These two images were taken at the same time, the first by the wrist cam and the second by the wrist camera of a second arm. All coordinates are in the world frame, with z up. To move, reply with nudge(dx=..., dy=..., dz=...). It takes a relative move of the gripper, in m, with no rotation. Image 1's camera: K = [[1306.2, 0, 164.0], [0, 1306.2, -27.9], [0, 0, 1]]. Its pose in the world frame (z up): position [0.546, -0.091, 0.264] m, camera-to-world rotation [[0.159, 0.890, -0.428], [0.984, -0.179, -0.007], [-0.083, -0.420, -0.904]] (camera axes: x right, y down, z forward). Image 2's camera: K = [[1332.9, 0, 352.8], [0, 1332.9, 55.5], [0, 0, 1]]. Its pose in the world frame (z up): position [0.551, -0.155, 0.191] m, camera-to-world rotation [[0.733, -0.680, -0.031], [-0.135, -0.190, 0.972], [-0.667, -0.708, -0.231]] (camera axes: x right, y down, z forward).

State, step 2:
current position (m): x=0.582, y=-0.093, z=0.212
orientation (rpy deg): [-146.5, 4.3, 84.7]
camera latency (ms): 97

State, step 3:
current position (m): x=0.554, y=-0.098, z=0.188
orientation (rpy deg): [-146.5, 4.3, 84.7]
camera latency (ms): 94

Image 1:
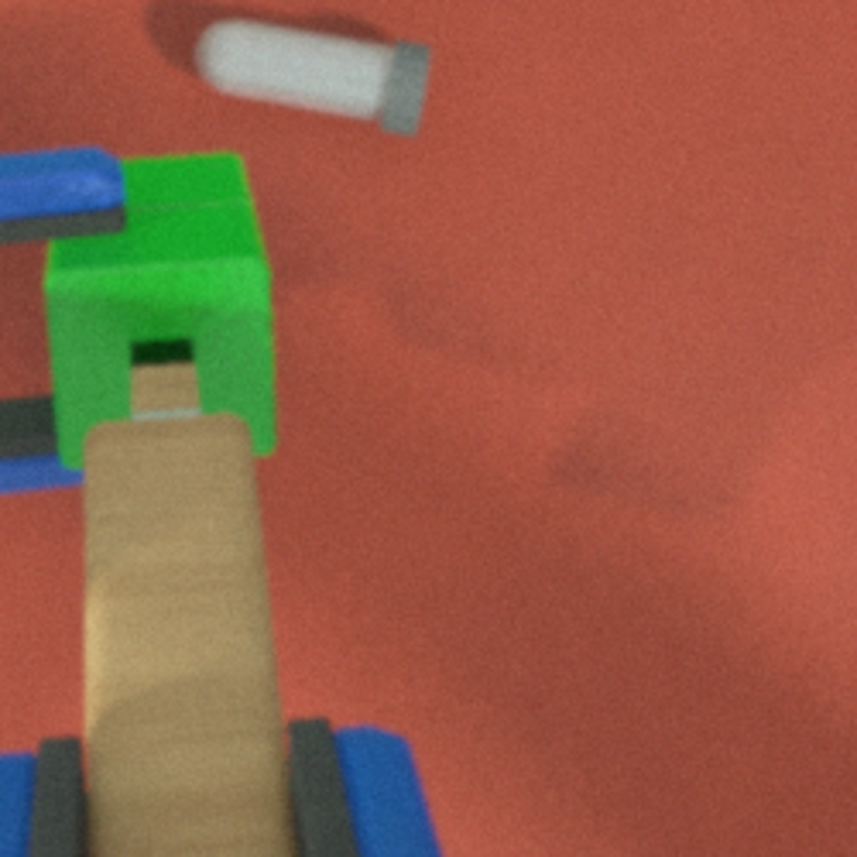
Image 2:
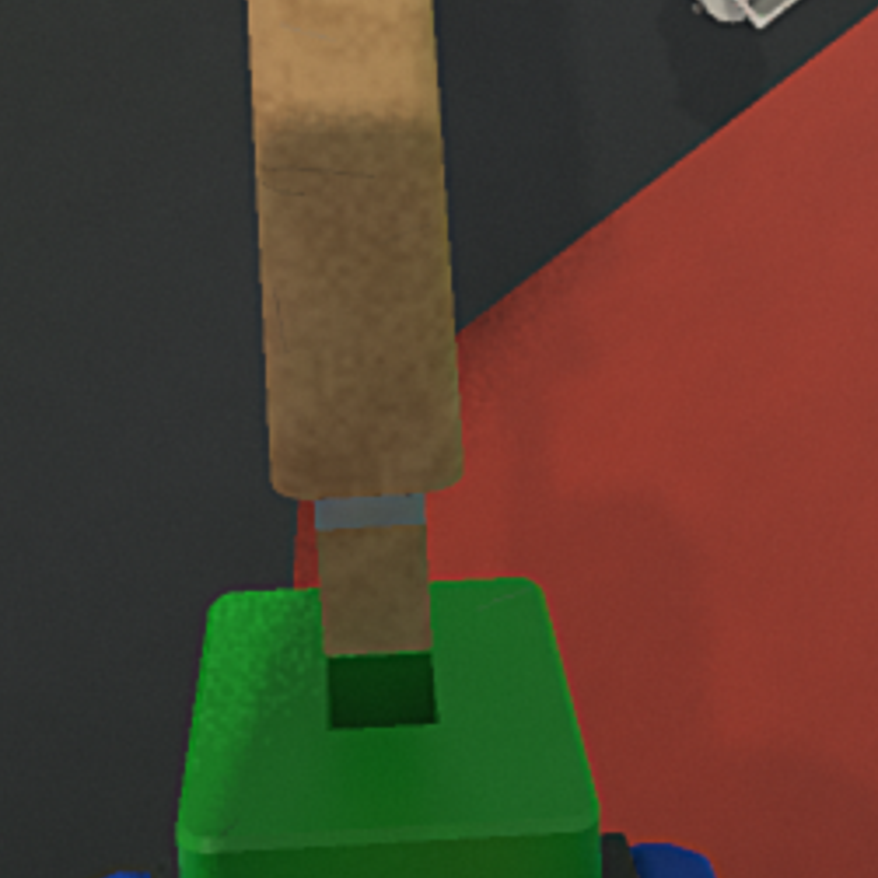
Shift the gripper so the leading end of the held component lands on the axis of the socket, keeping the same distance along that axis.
nudge(dx=0.000, dy=0.000, dz=0.000)
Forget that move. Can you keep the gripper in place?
nudge(dx=0.000, dy=0.000, dz=0.000)
